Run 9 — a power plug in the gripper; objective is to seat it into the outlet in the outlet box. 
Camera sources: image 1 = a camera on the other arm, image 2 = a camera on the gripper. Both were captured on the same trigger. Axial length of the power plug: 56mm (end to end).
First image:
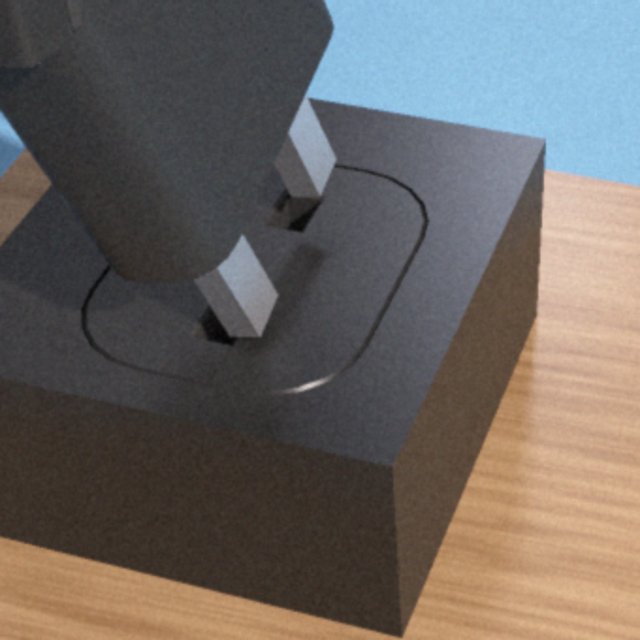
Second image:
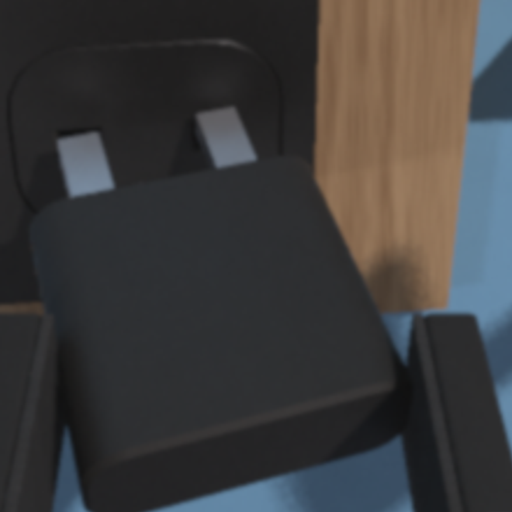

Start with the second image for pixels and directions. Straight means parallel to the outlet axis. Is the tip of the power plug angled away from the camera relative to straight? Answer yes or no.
no
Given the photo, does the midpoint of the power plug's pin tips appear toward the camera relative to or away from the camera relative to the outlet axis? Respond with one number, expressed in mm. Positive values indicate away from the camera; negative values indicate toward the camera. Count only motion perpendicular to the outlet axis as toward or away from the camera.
-3.8
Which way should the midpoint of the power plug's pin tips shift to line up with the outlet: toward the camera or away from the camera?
away
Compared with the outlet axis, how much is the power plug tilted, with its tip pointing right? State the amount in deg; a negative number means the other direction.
-11
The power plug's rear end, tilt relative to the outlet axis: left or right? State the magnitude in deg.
right, 11°
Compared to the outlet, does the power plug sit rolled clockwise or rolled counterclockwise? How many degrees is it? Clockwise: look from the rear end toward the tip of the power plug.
0°
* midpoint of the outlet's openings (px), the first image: (260, 263)
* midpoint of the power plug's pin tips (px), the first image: (286, 247)
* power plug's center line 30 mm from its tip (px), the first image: (174, 45)
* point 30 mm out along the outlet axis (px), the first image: (228, 36)
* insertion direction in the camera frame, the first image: [0.00, 0.65, 0.76]
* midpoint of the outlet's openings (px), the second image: (148, 139)
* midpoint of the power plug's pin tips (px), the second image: (147, 129)
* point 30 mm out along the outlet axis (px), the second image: (153, 256)
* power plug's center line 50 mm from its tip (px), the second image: (240, 407)
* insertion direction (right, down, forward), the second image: [-0.10, -0.46, 0.88]
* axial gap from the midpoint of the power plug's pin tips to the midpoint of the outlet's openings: 3.2 mm
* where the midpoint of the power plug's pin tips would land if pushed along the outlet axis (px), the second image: (146, 119)
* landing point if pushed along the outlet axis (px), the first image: (289, 268)
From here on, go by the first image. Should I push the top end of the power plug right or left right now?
Right
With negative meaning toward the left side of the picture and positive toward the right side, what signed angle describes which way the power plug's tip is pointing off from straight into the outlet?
+17°
